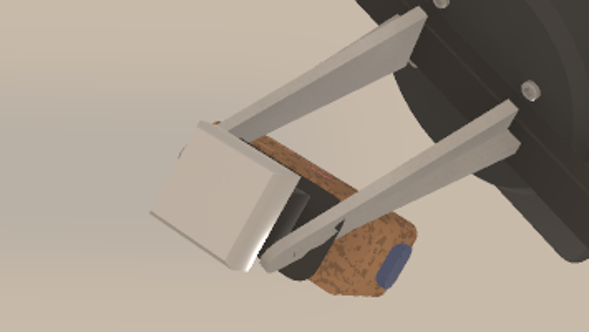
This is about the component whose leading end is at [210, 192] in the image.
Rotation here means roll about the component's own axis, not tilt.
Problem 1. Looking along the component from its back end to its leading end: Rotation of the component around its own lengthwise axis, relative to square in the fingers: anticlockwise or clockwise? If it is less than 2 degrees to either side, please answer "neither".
Clockwise
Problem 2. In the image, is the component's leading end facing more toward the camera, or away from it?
Toward
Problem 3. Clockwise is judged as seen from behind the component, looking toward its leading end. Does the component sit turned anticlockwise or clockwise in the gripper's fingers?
Clockwise
